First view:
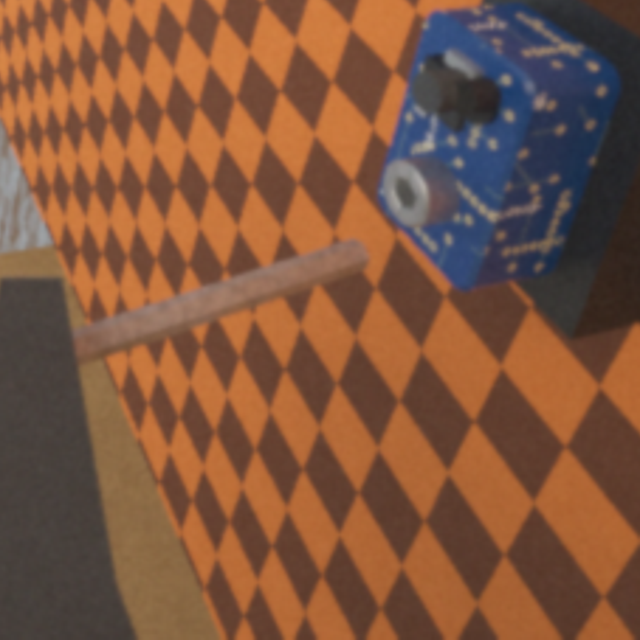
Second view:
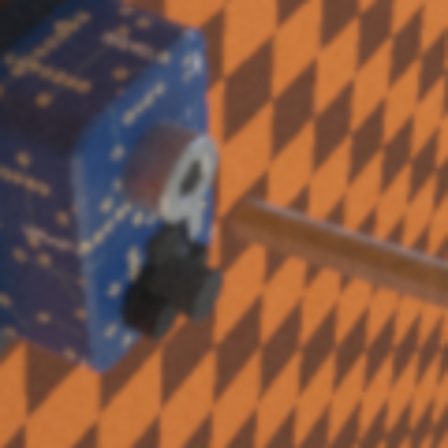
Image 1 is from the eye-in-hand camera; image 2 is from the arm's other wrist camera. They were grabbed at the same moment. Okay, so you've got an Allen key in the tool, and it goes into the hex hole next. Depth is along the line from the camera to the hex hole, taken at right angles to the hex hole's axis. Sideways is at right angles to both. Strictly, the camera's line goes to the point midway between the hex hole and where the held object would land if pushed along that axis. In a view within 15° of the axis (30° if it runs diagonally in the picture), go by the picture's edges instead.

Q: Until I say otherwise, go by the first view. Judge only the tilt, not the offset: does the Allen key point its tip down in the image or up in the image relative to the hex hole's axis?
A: Up
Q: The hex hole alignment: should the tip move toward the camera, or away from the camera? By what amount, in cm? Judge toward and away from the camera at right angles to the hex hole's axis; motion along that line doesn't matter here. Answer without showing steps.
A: Away, 0.06 cm
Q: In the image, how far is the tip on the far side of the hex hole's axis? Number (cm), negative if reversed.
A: -0.06
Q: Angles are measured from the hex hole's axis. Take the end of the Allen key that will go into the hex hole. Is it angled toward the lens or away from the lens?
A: Toward the lens
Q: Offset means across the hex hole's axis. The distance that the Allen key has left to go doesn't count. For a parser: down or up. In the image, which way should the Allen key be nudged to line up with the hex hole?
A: up
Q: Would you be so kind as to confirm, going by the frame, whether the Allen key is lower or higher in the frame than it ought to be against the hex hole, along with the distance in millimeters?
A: Lower, 7.0 mm
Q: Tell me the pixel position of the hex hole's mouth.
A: (403, 194)
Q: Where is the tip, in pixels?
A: (361, 253)
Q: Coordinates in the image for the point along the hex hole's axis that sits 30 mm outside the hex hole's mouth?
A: (233, 222)
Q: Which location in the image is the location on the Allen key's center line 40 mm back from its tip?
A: (113, 335)
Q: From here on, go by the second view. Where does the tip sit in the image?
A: (241, 217)
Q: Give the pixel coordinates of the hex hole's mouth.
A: (193, 179)
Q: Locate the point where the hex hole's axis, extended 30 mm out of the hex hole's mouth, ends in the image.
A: (420, 268)
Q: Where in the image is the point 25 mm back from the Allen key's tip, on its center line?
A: (439, 283)
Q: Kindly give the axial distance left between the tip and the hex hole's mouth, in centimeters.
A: 1.07 cm
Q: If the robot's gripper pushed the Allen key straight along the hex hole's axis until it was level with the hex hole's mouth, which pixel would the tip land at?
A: (160, 184)
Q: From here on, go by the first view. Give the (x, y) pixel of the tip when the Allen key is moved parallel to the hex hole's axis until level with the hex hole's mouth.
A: (420, 241)
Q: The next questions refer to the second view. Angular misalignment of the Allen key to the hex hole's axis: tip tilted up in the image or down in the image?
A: Down
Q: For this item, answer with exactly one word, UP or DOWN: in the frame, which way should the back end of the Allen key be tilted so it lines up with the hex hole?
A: DOWN
